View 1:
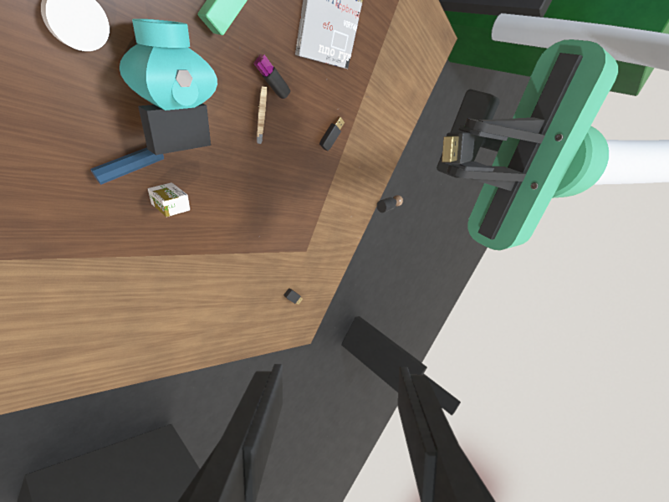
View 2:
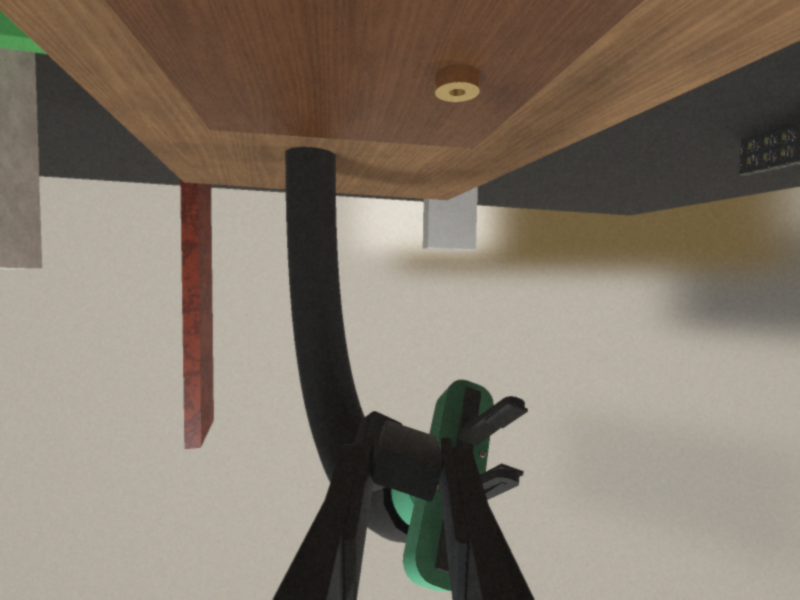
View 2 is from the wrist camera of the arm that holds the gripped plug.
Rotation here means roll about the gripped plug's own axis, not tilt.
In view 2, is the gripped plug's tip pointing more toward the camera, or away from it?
away
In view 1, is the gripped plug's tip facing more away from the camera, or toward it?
toward
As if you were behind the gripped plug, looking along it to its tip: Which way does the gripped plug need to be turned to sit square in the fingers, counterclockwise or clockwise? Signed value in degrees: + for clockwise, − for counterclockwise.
-17
